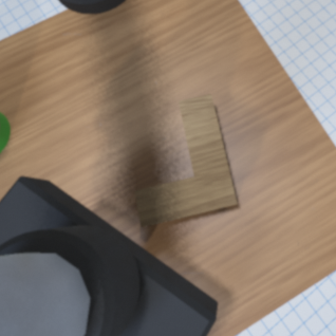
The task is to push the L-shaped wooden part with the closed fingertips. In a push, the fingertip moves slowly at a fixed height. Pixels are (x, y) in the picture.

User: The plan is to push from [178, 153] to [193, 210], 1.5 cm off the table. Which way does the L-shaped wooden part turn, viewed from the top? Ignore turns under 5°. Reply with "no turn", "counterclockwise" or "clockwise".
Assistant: counterclockwise
